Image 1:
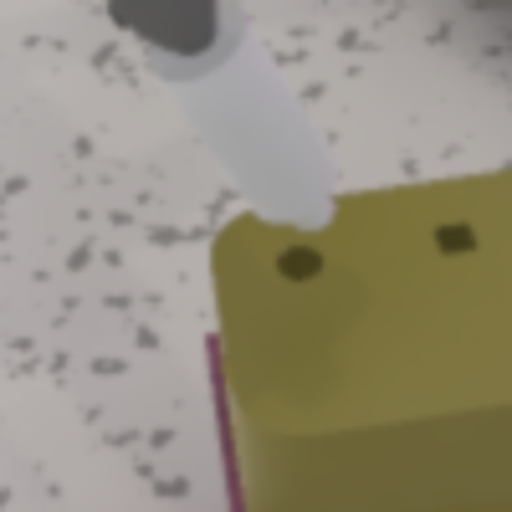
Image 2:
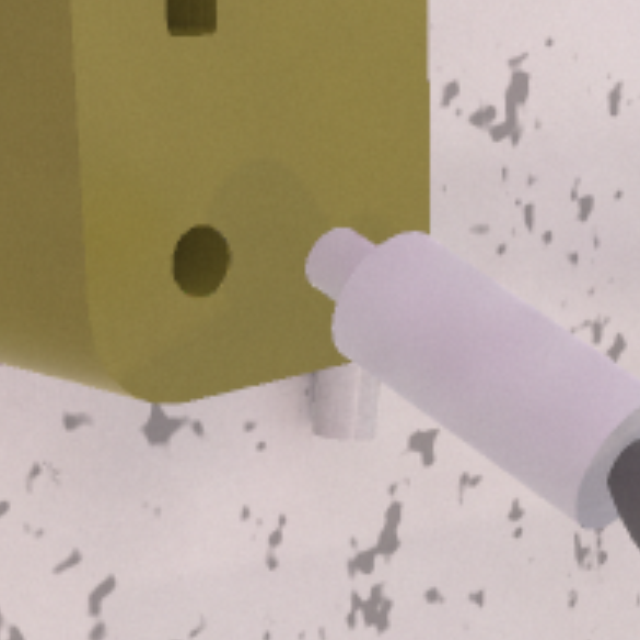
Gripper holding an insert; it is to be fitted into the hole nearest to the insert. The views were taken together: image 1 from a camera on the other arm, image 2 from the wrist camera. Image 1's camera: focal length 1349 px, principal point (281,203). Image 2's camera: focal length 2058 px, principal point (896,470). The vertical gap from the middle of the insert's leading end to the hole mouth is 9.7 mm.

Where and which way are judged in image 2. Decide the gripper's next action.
Tilt the insert's tail end 20 deg up in the image and 8 deg toward the camera, pivoting on its leading end. Move the insert 2 mm down in the image and 2 mm toward the camera. Then guide it straight in.
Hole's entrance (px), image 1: (299,262)
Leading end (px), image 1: (314,214)
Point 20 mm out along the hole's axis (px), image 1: (291,124)
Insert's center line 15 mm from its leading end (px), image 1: (252,122)
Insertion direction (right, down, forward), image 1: [0.05, 0.70, 0.71]
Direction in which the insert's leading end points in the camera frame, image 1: [0.40, 0.58, 0.71]
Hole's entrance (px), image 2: (201,261)
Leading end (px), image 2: (330,255)
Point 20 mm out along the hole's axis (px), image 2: (420,307)
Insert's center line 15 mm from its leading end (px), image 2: (493,370)
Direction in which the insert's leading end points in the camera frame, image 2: [-0.79, -0.53, 0.31]
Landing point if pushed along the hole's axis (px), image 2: (228,235)
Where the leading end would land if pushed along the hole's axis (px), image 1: (317,277)

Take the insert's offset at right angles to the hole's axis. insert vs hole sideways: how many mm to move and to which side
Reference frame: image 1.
2 mm, left
